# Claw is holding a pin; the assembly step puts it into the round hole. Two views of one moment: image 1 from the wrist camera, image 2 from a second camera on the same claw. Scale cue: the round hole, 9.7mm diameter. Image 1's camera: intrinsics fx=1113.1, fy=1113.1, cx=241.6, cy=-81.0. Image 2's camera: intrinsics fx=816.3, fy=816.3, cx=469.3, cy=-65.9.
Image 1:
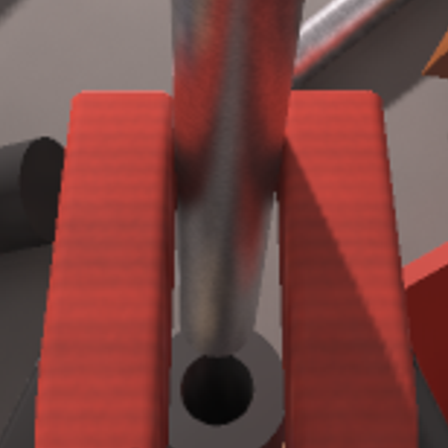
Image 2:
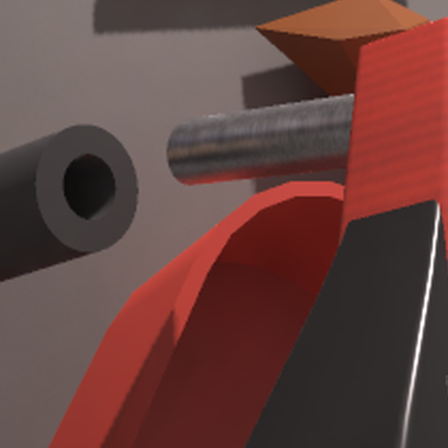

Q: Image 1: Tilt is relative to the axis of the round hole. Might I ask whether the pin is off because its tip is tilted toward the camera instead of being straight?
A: No
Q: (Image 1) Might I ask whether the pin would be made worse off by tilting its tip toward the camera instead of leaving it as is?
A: No
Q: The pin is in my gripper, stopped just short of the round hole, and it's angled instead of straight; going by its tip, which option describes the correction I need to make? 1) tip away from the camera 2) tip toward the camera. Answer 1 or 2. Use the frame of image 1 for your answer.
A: 2
